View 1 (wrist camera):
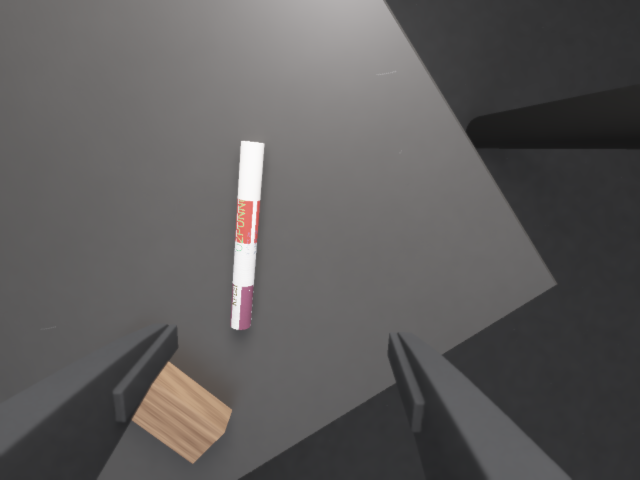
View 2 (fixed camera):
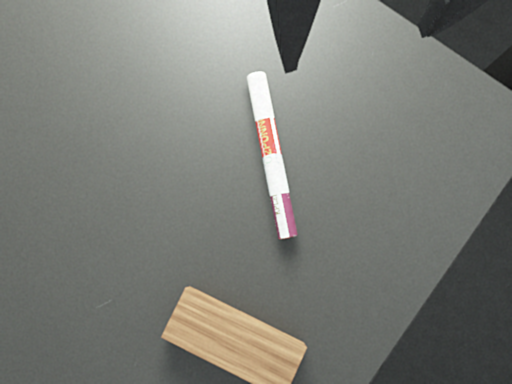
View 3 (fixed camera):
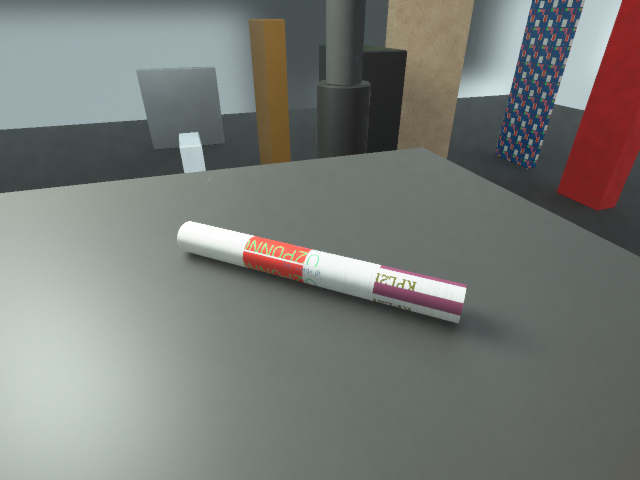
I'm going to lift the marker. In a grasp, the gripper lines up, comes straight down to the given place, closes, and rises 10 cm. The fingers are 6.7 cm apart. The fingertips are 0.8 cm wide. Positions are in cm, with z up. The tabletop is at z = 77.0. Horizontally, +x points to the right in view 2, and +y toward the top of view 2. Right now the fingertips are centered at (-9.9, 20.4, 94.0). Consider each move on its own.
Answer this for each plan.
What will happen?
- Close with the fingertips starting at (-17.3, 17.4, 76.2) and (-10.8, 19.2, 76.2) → A finger hits the table on the way in.
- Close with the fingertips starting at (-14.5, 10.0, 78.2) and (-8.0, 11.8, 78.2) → The fingers miss it, and close on air.
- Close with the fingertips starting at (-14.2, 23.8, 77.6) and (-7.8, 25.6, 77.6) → A finger hits the marker on the way in.
